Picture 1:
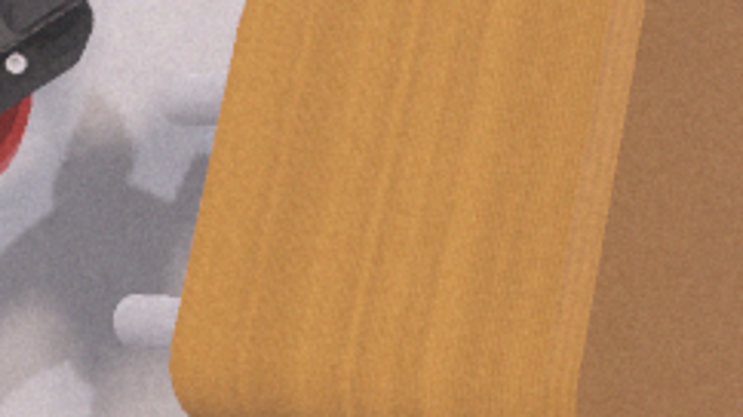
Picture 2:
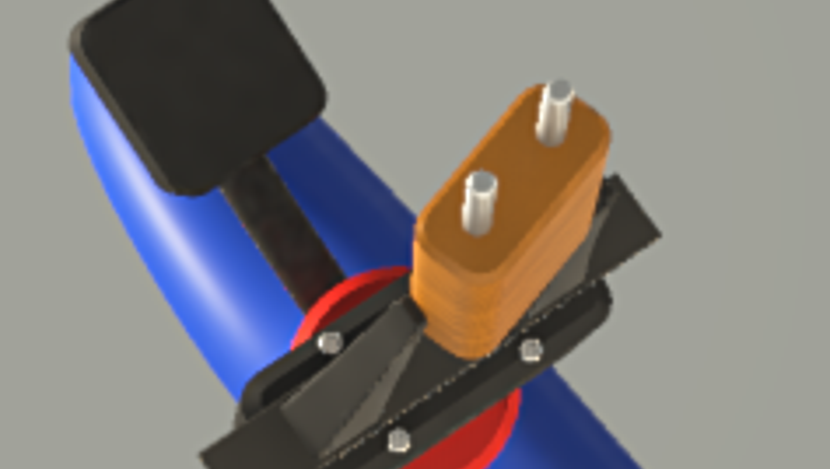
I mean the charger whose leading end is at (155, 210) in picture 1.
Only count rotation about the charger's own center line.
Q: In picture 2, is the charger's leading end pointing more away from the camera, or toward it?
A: toward
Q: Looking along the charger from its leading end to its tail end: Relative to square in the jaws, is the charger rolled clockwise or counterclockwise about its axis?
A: counterclockwise
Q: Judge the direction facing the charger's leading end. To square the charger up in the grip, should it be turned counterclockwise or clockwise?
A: clockwise
